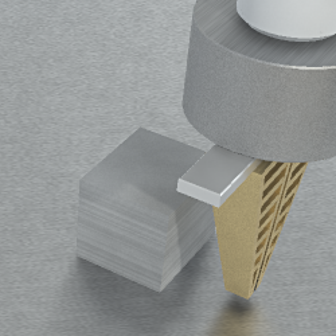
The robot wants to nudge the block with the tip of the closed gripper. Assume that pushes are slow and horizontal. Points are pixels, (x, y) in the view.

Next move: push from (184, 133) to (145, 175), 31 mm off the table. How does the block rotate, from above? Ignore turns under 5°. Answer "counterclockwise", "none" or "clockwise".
counterclockwise
